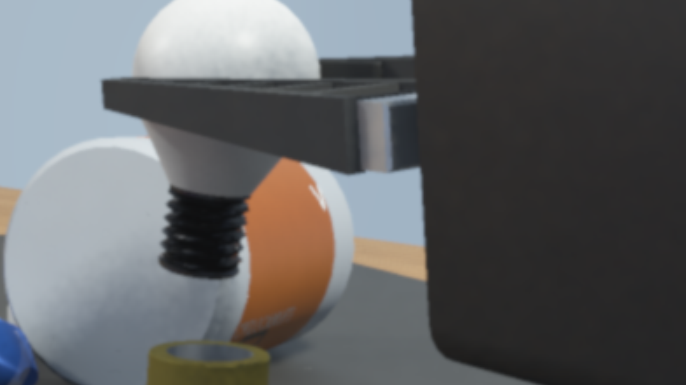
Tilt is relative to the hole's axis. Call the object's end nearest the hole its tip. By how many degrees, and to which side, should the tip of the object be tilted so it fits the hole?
5° to the right
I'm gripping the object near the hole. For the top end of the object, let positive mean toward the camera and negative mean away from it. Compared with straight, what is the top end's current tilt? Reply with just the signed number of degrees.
6
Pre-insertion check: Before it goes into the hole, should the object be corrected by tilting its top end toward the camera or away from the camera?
Its top end should be tilted 6° away from the camera.
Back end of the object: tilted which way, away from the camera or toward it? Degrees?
Toward the camera, 6°
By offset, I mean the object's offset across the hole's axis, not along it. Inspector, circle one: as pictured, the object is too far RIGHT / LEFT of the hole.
Left
